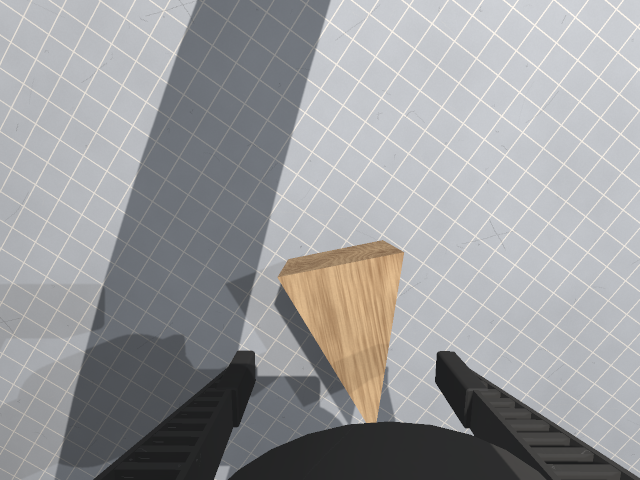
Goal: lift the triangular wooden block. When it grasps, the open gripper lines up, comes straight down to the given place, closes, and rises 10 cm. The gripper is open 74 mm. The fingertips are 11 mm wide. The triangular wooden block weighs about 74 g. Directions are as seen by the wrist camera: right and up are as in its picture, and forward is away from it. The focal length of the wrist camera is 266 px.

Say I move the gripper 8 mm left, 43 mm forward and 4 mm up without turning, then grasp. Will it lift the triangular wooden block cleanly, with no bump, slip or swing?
Yes.
